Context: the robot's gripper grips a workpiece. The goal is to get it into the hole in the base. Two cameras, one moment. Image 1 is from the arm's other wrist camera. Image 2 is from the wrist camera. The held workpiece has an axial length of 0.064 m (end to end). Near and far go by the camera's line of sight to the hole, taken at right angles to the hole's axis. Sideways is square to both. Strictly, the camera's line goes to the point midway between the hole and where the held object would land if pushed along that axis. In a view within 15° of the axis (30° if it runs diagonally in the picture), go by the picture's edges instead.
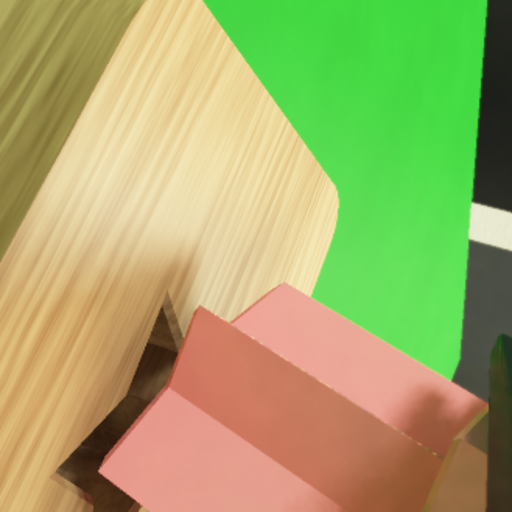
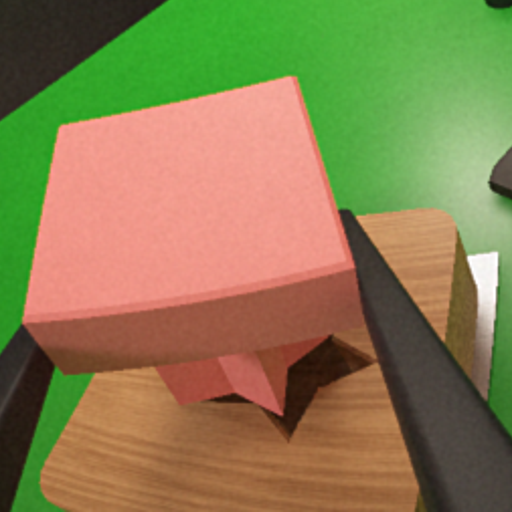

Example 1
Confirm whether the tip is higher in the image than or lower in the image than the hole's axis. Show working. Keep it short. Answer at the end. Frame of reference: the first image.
Tip at (197,386), hole at (150,432)
Gap along the axis ≈ 5.0 mm
Pushed straight in, it lands at (169,377)
Its miss has a component of 58.9 px up in the image
Scale that way ≈ 7.14 px/mm
Offset = 58.9 / 7.14 = 8.2 mm
=> higher

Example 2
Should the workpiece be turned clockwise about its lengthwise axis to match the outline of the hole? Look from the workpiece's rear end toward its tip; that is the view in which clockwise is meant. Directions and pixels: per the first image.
yes

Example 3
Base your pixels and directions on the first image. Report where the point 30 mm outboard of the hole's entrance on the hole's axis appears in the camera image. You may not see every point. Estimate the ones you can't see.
(325,496)

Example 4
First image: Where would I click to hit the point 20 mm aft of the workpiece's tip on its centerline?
(298,455)

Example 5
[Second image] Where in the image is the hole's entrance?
(286,361)

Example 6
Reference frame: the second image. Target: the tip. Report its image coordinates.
(246,355)

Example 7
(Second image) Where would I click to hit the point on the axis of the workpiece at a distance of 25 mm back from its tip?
(223,302)

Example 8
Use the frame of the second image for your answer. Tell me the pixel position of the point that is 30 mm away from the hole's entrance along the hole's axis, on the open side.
(236,295)

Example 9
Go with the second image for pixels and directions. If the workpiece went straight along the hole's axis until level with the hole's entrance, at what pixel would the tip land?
(254,364)
